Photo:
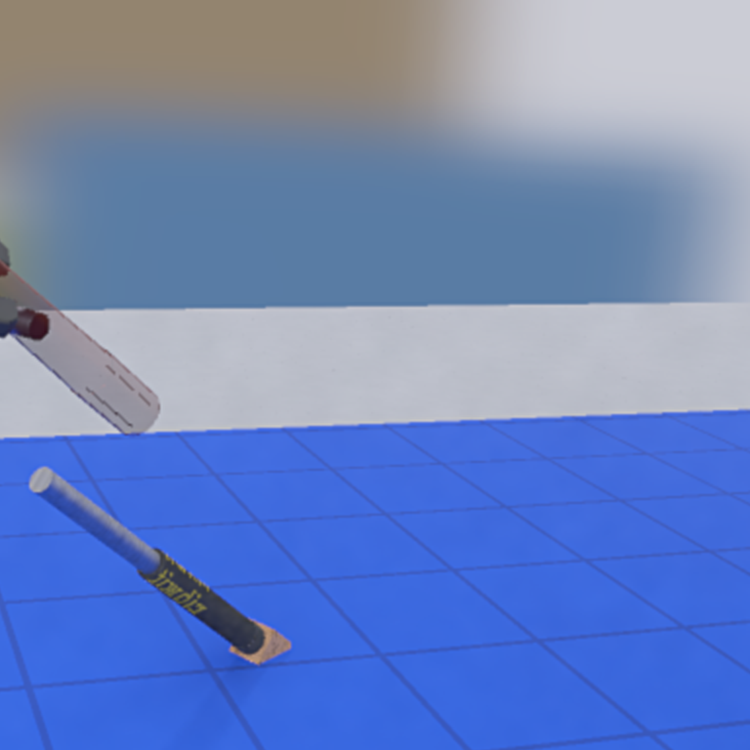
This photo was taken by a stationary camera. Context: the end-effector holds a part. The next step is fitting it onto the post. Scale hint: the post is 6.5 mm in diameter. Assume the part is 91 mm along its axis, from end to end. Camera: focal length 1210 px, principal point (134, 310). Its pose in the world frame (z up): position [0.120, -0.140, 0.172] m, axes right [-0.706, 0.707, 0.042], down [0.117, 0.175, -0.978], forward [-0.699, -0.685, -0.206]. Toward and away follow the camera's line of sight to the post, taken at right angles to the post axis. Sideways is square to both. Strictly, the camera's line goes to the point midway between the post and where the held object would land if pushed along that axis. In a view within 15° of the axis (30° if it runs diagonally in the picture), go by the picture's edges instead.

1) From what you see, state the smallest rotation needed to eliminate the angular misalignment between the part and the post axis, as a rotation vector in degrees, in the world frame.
[1, -1, -2]

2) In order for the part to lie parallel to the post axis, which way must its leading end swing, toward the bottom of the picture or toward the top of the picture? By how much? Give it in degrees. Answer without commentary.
1° down

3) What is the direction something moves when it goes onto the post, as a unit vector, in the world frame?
[-0.77, 0.00, -0.63]

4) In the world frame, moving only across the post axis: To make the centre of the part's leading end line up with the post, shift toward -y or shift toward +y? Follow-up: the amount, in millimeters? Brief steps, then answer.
Move toward the bottom of the picture ≈ 25.9 mm, along [0.62, -0.24, -0.75]
Move away from the viewer ≈ 15.0 mm, along [-0.15, -0.97, 0.19]
y: 25.9 × -0.24 + 15.0 × -0.97 = -20.8 mm
Final answer: 20.8 mm -y

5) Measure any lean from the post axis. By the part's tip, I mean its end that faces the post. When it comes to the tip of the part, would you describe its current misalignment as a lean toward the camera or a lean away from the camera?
Away

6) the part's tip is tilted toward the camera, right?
no

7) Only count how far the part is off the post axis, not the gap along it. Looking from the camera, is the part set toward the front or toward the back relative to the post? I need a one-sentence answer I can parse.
It is set toward the front.

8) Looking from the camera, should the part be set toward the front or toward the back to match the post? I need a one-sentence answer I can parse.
It should be set toward the back.

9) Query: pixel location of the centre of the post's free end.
(40, 479)

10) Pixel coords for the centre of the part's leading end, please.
(138, 413)

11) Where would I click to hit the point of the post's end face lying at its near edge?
(48, 486)

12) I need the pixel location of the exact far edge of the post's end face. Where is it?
(33, 473)

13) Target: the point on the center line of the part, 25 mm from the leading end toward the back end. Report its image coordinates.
(78, 361)

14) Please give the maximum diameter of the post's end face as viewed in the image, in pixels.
28

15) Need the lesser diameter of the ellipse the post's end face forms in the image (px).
19

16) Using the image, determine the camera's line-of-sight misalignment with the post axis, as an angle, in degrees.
46

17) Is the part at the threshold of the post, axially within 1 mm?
No

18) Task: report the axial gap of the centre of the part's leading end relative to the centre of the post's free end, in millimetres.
4.2

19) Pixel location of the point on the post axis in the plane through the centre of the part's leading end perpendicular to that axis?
(30, 471)

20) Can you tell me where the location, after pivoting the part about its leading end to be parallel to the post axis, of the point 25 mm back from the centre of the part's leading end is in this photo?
(77, 357)

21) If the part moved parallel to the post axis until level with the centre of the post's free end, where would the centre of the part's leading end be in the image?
(147, 422)
